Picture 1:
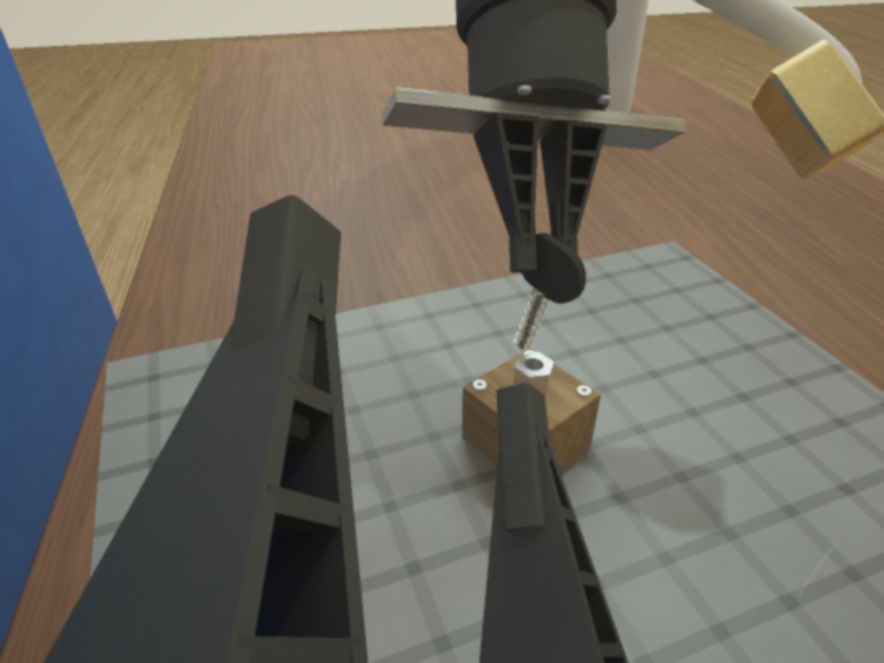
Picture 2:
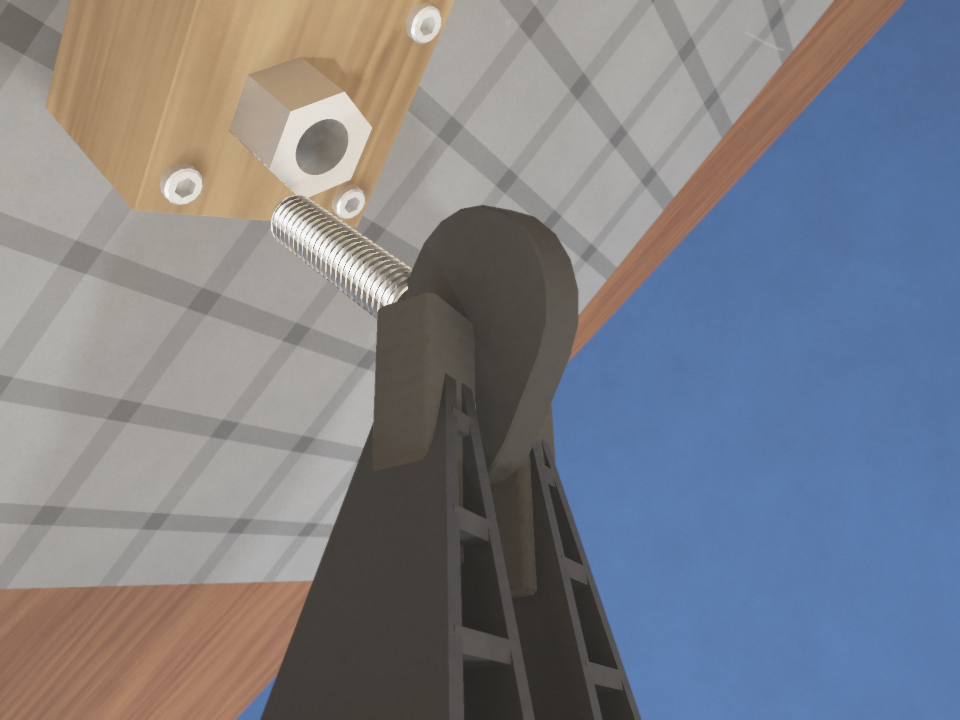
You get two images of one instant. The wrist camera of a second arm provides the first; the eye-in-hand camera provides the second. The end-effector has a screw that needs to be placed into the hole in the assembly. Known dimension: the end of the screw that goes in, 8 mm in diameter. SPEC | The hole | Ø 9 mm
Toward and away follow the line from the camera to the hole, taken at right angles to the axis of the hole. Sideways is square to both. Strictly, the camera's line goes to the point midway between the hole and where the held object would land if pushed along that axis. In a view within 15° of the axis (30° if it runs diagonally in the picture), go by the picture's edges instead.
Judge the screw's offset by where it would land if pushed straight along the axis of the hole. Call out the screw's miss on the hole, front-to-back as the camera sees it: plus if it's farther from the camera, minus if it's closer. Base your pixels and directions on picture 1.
+9.0 mm
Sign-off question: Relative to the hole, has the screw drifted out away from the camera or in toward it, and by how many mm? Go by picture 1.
Out away from the camera, 9.0 mm
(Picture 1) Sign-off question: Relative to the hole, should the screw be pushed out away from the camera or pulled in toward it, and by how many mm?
In toward the camera, 9.0 mm
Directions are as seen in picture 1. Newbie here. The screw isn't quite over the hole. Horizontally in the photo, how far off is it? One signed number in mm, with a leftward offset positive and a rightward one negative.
+6.1 mm
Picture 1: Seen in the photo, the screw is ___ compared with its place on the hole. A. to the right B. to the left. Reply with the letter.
B
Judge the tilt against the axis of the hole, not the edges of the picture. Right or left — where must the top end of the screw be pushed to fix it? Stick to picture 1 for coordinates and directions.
It must be pushed to the left.
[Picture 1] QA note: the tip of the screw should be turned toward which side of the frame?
Right
